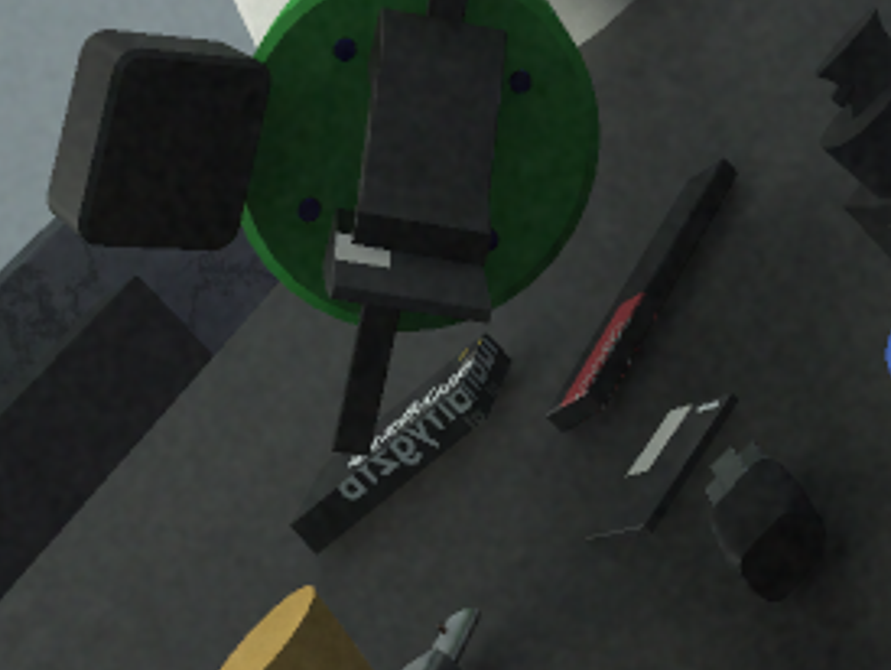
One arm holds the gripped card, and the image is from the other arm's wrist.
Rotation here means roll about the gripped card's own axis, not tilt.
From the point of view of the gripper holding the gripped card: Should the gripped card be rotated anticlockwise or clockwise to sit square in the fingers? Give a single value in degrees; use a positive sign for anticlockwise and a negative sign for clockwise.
0
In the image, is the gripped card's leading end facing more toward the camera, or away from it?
toward
